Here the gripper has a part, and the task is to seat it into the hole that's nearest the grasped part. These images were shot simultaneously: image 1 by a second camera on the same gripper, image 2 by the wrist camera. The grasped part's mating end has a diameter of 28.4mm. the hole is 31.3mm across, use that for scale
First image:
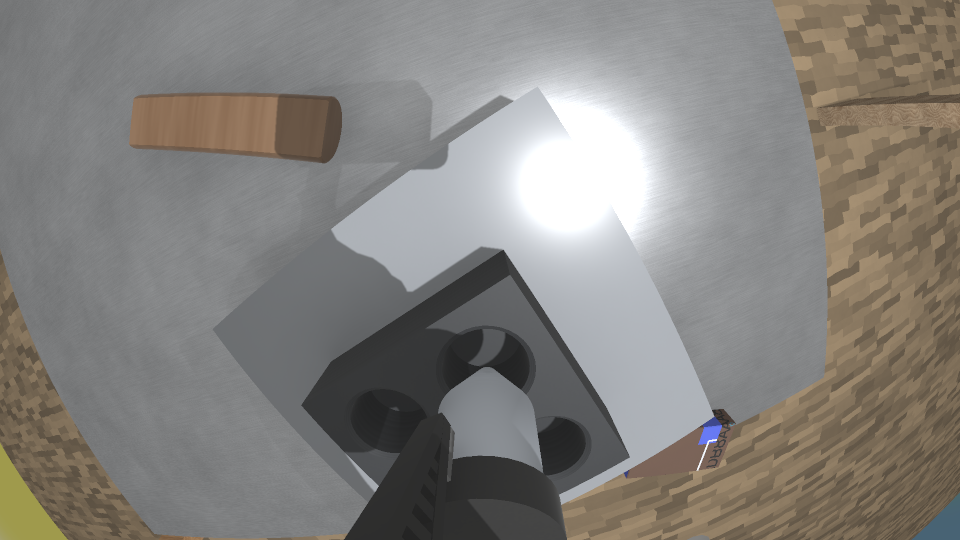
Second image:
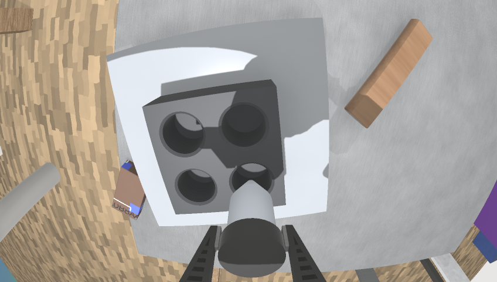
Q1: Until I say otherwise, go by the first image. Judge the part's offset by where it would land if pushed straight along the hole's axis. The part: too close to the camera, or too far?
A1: Too far

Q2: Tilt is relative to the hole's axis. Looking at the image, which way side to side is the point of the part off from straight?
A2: Right
